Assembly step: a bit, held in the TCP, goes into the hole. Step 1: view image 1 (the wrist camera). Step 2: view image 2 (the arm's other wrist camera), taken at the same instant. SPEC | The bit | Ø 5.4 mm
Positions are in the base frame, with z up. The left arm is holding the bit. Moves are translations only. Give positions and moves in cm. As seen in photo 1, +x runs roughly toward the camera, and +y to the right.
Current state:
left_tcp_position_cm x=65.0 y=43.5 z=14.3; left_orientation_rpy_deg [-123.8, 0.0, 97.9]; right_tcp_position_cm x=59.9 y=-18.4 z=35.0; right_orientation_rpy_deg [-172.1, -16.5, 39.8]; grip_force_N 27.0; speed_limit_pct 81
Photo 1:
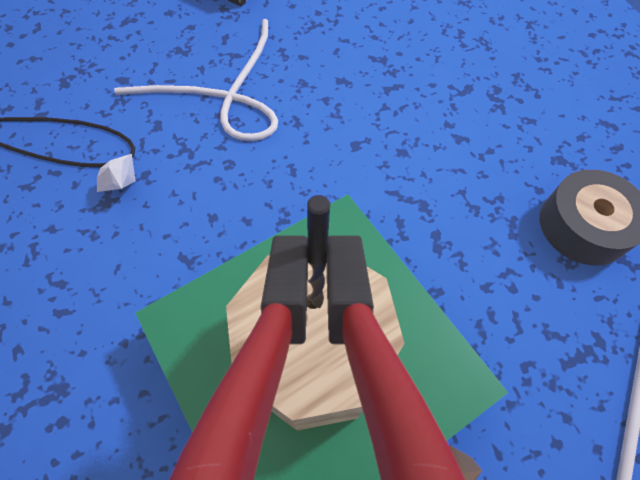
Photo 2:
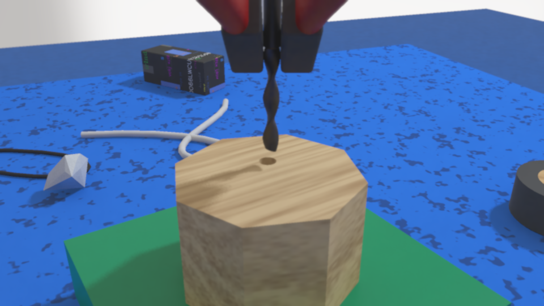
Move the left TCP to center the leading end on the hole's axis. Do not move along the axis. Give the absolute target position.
x=64.8 y=43.4 z=14.3
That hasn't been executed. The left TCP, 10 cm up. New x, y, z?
x=65.0 y=43.5 z=24.3
